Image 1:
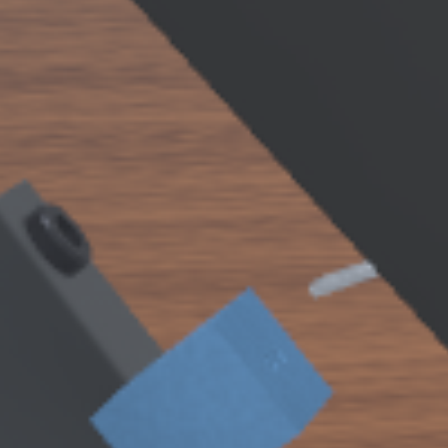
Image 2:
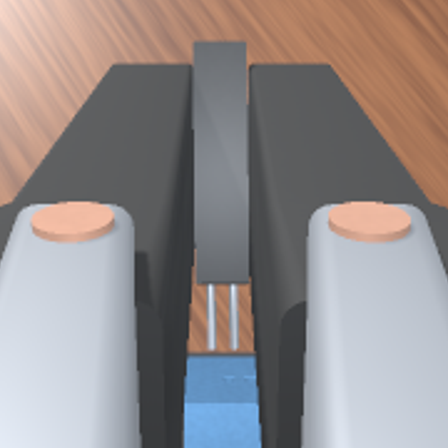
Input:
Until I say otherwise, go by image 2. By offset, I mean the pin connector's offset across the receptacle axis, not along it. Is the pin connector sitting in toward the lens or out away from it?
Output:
in
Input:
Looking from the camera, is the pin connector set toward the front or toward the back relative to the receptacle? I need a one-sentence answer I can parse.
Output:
It is set toward the front.
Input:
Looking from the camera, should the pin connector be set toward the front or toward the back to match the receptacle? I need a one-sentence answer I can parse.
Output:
It should be set toward the back.
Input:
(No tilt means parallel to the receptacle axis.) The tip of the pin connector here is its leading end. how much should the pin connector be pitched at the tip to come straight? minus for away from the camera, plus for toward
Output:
-18°
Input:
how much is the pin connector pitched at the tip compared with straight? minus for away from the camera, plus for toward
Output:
+18°
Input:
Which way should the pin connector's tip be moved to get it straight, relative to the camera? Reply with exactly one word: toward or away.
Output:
away
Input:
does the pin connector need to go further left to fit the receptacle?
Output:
no
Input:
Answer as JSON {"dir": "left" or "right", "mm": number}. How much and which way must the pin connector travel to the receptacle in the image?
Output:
{"dir": "right", "mm": 2}
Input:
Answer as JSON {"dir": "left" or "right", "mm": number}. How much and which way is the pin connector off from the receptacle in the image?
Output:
{"dir": "left", "mm": 2}
